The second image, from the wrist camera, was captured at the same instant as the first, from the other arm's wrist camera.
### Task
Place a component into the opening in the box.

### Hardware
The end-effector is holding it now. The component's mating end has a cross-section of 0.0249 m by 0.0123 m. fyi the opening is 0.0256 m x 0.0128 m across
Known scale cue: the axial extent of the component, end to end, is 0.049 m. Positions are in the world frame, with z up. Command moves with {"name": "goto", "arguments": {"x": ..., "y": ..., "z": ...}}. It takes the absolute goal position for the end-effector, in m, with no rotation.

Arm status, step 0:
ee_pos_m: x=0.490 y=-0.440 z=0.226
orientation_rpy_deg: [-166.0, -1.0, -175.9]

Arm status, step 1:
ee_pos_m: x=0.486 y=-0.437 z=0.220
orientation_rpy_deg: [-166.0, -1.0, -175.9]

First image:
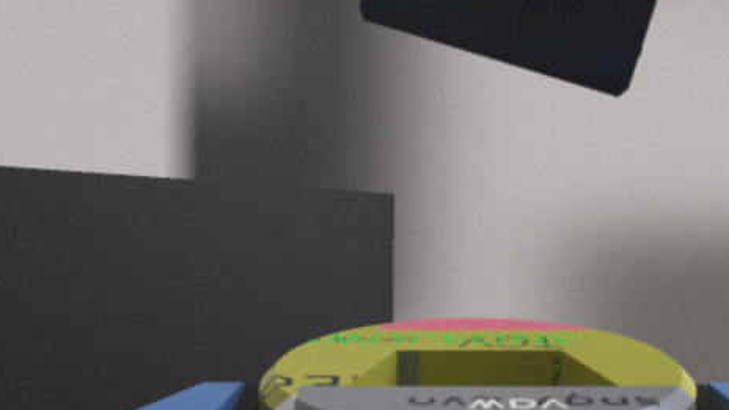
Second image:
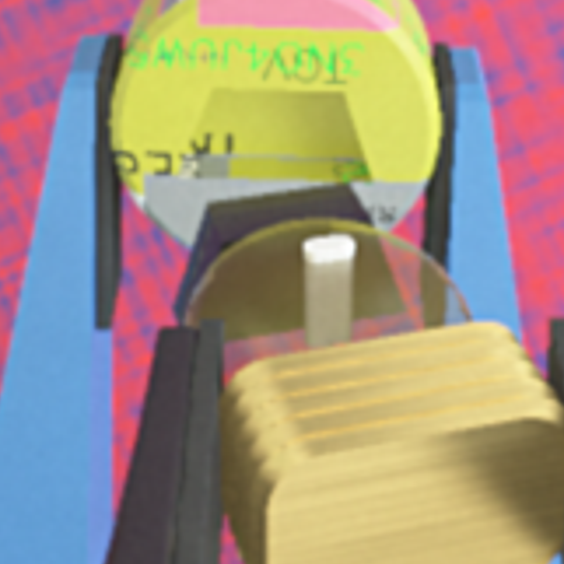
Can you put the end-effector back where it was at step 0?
{"name": "goto", "arguments": {"x": 0.490, "y": -0.440, "z": 0.226}}
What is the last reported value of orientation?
[-166.0, -1.0, -175.9]
